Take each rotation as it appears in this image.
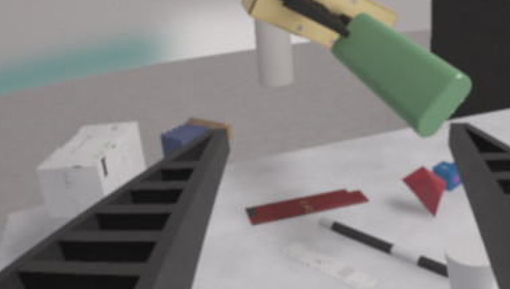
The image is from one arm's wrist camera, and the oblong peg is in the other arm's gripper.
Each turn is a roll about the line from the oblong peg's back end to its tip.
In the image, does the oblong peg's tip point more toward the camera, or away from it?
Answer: toward
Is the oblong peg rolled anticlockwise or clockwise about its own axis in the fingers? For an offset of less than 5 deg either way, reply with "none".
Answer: clockwise
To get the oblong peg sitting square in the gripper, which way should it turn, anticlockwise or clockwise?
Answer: anticlockwise
